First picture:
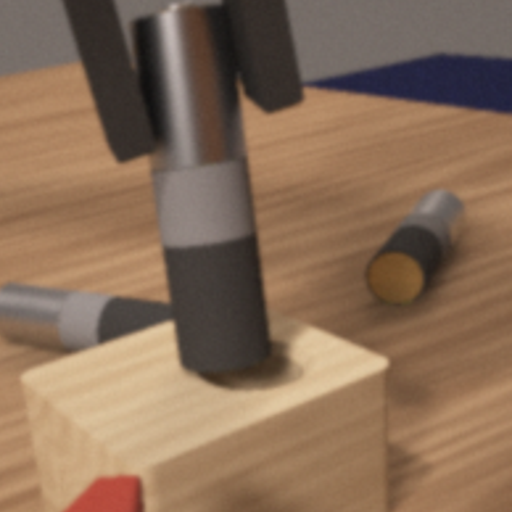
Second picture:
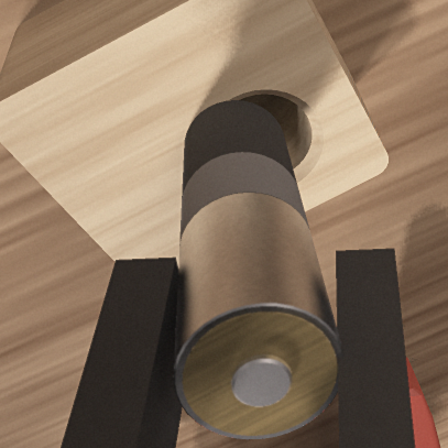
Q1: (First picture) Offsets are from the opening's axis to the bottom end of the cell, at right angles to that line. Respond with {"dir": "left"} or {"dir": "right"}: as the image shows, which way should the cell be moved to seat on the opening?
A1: {"dir": "right"}

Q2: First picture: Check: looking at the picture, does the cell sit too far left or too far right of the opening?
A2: Too far left

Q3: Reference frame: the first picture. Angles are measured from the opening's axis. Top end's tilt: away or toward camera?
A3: away

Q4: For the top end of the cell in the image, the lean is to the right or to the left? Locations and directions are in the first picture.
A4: left

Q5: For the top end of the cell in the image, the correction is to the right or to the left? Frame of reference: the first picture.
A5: right

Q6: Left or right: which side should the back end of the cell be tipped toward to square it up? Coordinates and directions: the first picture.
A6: Right
